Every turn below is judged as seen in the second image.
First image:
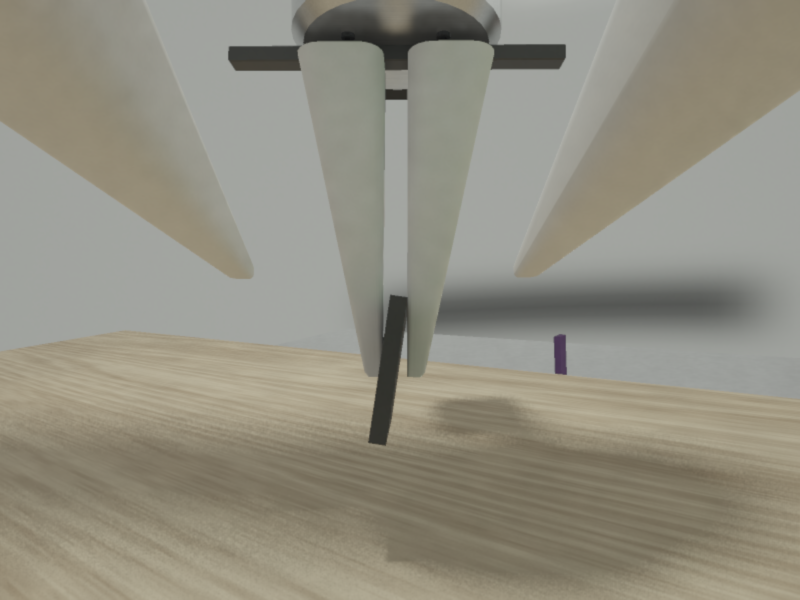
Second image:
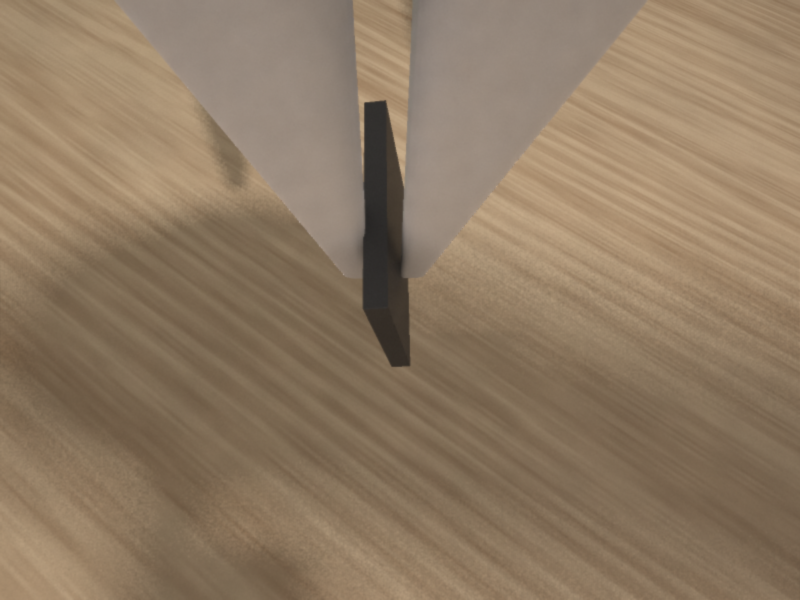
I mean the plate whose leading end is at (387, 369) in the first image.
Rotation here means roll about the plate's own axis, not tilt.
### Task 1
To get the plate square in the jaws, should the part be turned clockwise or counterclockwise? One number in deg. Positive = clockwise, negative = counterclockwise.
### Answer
8

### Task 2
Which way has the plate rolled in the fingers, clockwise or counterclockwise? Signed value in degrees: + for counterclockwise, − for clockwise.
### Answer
8
